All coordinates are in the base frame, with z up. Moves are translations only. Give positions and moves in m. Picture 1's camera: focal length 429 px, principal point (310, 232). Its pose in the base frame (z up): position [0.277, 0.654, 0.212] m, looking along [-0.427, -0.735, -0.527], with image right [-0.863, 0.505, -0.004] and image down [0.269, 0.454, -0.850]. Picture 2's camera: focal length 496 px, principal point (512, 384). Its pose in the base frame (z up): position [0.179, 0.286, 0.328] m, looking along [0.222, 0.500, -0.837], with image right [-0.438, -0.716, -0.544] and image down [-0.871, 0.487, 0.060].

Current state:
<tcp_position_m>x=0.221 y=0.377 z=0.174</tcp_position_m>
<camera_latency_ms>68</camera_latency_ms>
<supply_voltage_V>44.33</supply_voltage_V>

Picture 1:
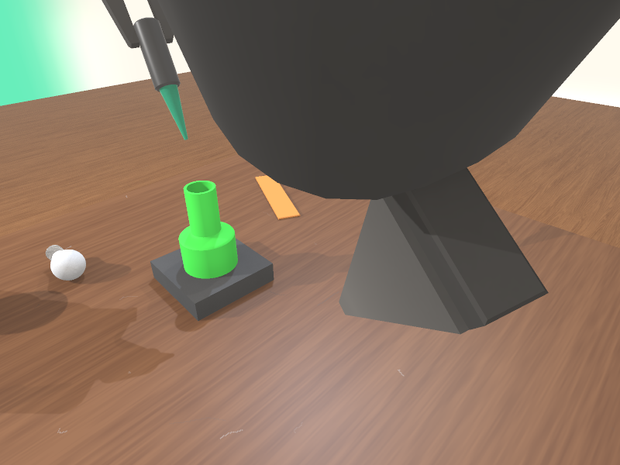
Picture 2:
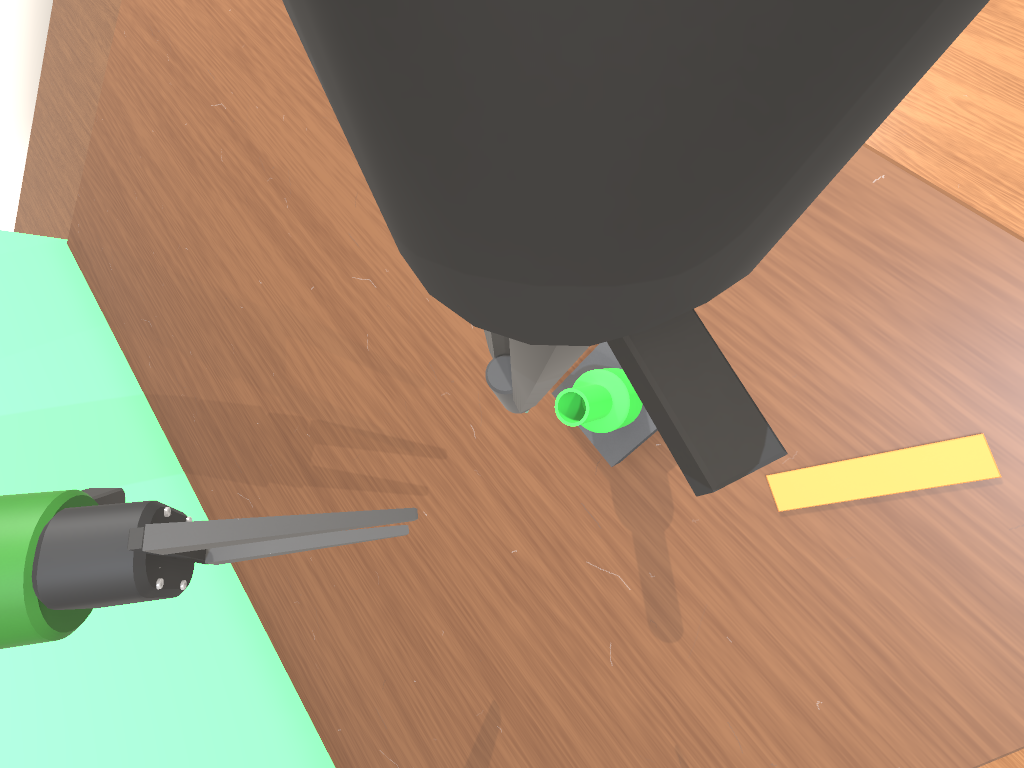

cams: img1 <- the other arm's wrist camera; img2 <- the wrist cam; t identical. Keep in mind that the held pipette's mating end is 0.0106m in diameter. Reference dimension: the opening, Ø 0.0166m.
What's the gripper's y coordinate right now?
0.377 m
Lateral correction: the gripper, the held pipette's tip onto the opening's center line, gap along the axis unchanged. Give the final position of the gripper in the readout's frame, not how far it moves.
x=0.216 y=0.372 z=0.174
